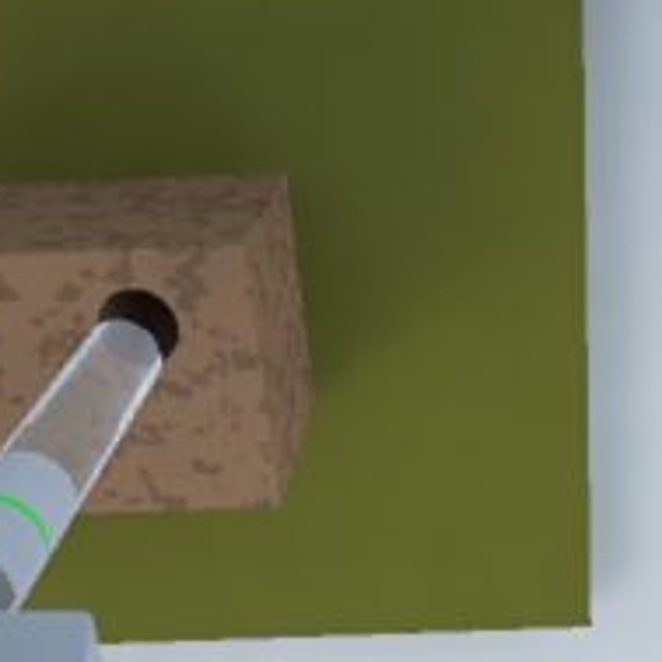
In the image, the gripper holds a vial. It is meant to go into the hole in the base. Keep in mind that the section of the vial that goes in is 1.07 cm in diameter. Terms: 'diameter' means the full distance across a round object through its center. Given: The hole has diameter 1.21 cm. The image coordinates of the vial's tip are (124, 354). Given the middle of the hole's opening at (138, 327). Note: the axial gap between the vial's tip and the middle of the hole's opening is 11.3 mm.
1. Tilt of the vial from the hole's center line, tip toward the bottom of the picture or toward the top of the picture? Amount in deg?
0.2° up
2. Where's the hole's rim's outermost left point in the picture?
(98, 327)
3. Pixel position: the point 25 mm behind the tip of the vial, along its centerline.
(79, 421)
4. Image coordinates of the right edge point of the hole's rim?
(178, 327)
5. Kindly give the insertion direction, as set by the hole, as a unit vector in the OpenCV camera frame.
[0.00, -0.52, 0.85]
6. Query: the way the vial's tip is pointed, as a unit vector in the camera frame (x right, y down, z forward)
[0.00, -0.53, 0.85]
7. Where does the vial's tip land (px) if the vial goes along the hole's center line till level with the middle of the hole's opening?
(142, 328)
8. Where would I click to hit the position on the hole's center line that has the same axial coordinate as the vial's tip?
(120, 353)
